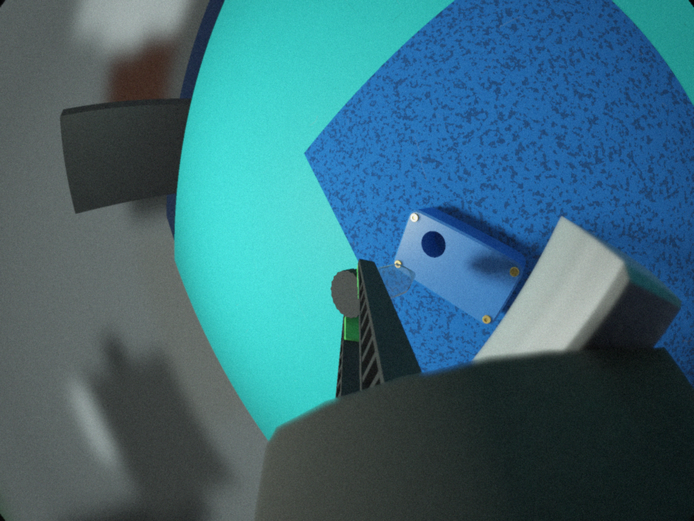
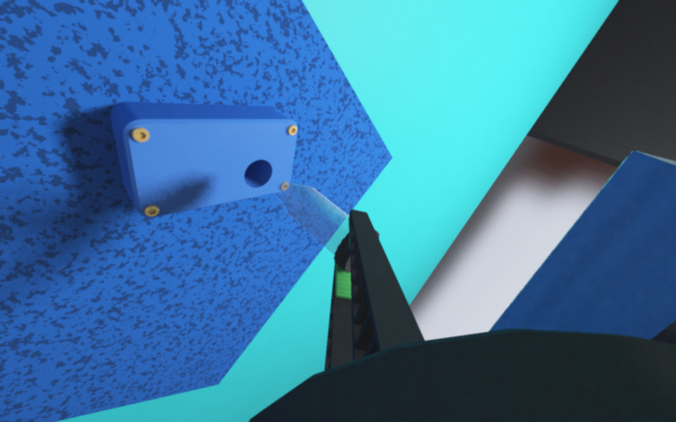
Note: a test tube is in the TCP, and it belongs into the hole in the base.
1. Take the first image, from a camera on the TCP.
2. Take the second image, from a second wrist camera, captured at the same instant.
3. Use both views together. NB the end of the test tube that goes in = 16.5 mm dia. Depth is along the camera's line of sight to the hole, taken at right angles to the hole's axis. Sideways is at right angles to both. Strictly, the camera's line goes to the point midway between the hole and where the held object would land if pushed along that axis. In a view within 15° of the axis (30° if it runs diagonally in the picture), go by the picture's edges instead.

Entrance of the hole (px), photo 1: [433, 244]
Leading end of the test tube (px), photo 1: [412, 274]
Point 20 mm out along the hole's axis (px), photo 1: [419, 250]
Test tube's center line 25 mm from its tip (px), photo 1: [386, 282]
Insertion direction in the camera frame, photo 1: [0.67, -0.24, 0.71]
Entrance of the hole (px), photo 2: [258, 174]
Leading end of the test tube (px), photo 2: [282, 185]
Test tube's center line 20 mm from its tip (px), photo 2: [310, 208]
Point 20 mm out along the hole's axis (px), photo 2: [277, 190]
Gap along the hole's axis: 32 mm
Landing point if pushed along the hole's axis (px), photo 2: [250, 159]
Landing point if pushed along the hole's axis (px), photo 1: [434, 261]
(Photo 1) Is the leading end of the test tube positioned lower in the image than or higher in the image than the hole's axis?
Lower
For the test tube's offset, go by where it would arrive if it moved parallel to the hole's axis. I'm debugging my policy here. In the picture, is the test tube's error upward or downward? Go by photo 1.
Downward
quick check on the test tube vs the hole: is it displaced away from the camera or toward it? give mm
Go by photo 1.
away from the camera, 5 mm
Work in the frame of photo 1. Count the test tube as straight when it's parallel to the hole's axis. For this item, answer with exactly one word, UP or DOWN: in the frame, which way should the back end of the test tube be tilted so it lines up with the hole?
DOWN
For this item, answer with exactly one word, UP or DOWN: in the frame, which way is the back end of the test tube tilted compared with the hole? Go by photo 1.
UP
